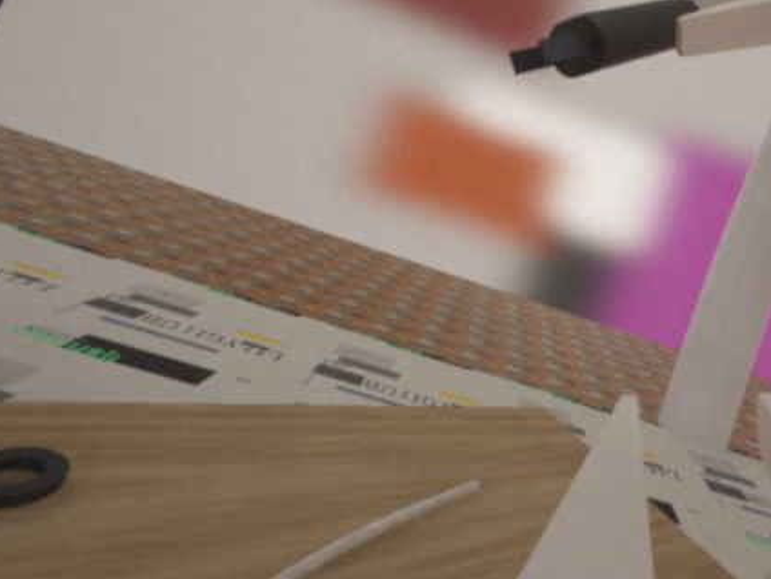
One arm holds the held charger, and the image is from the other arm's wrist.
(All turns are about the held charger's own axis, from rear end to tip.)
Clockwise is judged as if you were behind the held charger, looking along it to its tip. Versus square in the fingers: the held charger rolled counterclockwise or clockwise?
Clockwise
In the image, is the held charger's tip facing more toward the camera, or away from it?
Toward
